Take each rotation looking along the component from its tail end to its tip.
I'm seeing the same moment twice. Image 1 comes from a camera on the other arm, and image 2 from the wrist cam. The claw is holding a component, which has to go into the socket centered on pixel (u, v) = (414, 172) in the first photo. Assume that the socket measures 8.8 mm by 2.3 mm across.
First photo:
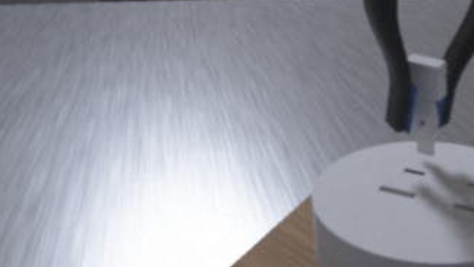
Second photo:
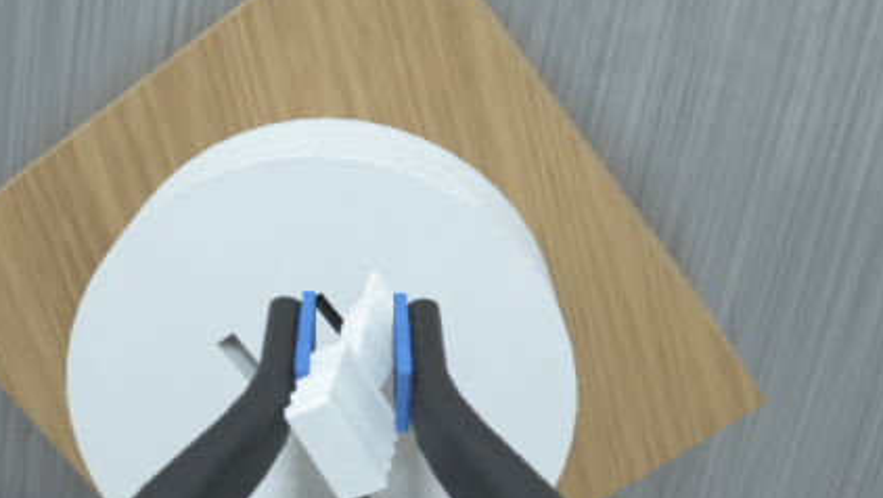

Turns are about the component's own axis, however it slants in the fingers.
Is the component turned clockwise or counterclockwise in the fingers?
counterclockwise

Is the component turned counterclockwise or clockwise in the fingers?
counterclockwise
